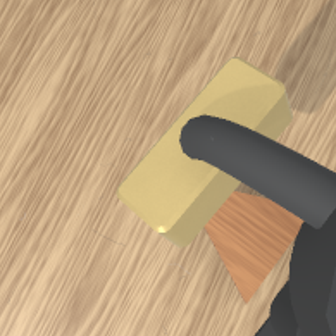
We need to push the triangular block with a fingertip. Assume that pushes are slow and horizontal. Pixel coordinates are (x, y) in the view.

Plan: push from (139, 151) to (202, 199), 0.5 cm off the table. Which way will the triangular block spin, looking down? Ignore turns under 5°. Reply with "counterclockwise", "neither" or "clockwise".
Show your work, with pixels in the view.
In the view, it goes mostly right.
The center of mass is at (244, 230).
The push's line passes through the center of mass.
Pushing right, through the center of mass, slides it with almost no turn.
Answer: neither
